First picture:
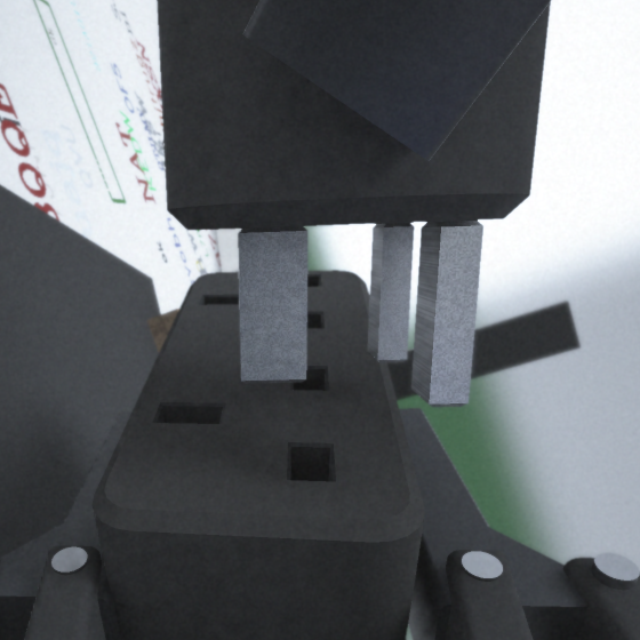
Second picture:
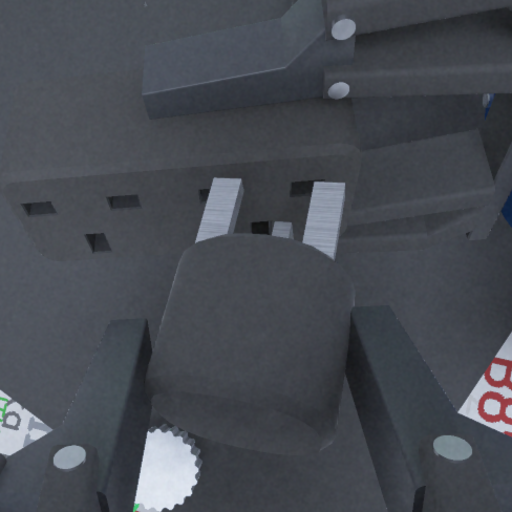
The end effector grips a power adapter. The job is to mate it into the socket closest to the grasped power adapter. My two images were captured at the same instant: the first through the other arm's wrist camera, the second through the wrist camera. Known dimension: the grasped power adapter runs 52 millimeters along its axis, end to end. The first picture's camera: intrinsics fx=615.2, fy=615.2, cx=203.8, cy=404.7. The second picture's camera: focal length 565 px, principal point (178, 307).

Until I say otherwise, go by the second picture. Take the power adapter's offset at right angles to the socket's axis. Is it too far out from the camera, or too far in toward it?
Too far in toward the camera, 11.7 mm.

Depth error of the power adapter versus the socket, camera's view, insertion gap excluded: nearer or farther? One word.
nearer
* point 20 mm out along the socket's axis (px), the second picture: (265, 282)
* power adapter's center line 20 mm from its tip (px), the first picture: (336, 212)
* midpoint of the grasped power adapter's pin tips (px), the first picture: (332, 378)
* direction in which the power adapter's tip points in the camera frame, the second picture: [0.25, -0.88, 0.41]

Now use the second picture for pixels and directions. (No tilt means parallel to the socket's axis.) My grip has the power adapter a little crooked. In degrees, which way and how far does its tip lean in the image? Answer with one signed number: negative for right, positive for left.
-14°

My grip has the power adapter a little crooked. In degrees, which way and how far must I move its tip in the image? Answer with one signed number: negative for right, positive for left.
14°
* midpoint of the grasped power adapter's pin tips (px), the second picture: (282, 211)
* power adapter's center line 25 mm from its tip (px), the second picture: (261, 305)
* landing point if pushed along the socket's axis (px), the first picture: (329, 432)
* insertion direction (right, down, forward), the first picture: [0.06, 0.86, 0.50]
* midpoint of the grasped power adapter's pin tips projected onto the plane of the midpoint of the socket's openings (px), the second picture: (279, 183)

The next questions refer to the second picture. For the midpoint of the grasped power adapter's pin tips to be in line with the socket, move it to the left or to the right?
left
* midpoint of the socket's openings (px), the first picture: (242, 413)

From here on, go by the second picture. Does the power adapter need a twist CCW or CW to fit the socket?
It needs a 7° twist CW.
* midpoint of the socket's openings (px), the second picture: (260, 215)
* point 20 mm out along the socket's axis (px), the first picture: (236, 277)
